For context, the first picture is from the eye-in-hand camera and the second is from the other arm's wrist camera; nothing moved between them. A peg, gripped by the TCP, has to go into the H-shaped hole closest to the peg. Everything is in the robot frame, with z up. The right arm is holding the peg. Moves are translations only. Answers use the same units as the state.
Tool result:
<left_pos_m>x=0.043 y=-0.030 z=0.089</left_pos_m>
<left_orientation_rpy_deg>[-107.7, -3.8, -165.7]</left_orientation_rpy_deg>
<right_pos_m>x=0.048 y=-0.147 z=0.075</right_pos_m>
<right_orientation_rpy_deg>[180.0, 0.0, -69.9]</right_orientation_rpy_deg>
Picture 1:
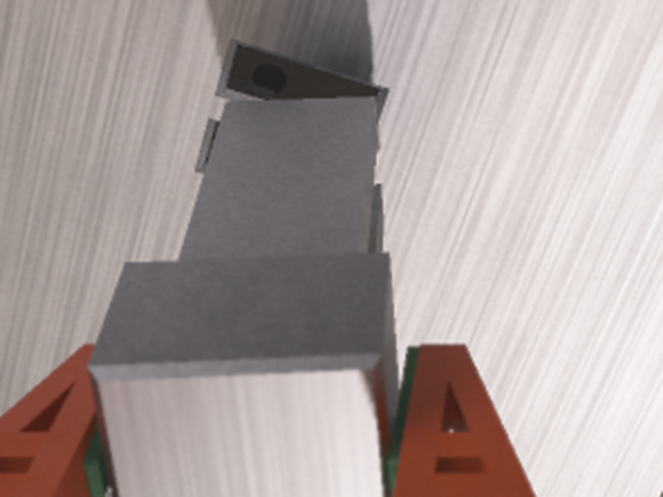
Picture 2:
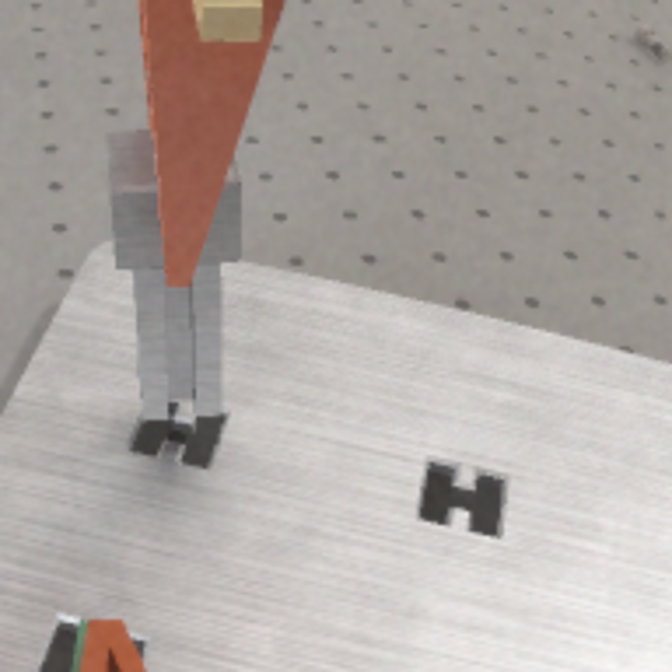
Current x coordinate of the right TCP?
0.048
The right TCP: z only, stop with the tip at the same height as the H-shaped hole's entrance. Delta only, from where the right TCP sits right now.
x=0.000 y=0.000 z=-0.009
